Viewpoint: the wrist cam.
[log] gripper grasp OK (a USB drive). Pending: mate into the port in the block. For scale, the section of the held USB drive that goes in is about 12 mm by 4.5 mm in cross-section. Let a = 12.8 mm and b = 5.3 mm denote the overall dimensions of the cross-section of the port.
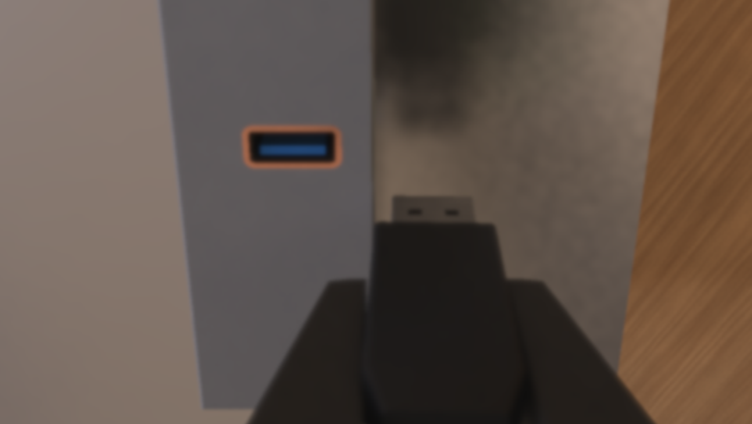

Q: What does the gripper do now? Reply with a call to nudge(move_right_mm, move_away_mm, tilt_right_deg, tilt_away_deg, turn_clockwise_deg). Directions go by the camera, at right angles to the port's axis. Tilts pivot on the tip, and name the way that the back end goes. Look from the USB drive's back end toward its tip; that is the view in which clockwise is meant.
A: nudge(-21.1, -9.2, 2, 6, 0)

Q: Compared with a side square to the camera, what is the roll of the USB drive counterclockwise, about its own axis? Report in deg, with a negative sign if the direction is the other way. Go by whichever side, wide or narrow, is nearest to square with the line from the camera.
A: -4
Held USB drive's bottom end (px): (432, 208)
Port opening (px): (292, 147)
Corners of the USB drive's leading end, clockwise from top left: (392, 194), (472, 195), (471, 223), (392, 221)
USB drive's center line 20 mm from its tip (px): (435, 277)
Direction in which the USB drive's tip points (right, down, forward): [0.03, -0.31, 0.95]

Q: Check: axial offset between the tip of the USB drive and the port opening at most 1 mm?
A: Yes
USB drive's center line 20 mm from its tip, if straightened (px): (440, 291)
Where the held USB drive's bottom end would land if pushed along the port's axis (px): (431, 205)
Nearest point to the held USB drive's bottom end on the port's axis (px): (291, 149)
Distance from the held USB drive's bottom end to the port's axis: 2.3 cm
